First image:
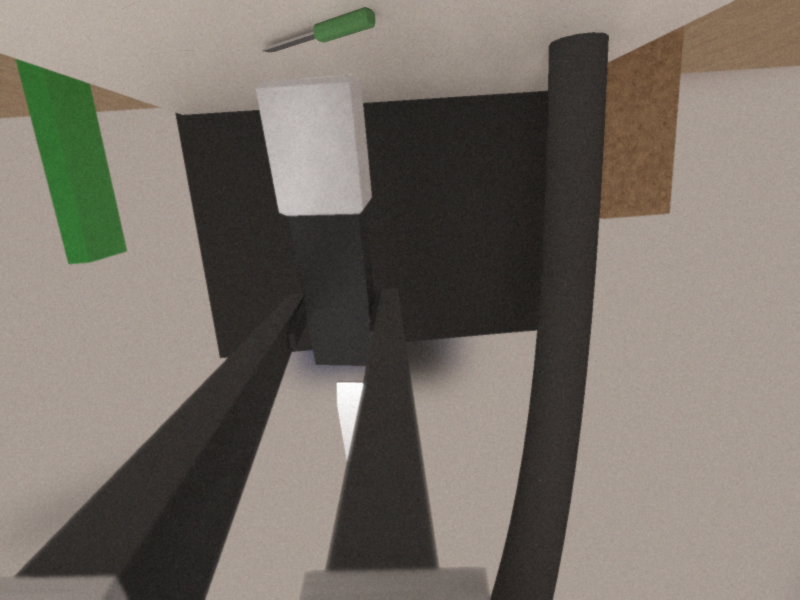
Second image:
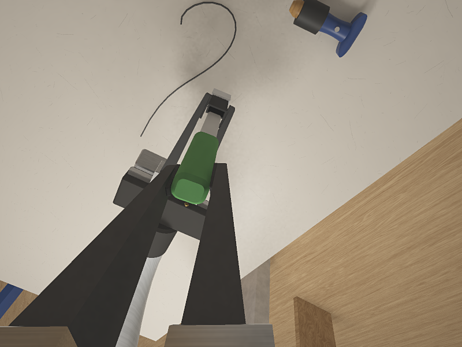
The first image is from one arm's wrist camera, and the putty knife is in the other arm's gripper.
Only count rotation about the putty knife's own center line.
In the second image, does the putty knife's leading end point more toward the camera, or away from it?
Away
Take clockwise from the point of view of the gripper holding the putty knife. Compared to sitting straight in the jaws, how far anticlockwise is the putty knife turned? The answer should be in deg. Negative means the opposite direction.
-25
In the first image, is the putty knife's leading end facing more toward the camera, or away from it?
Toward
